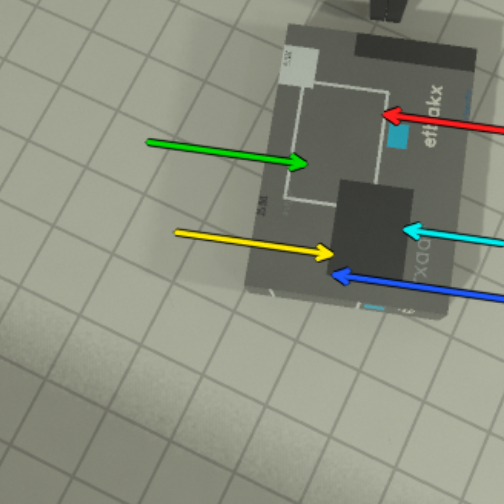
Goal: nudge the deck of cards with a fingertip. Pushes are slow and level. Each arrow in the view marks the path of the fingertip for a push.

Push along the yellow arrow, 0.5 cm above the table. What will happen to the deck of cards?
It slides, and turns counterclockwise by about 25° (seen from above).
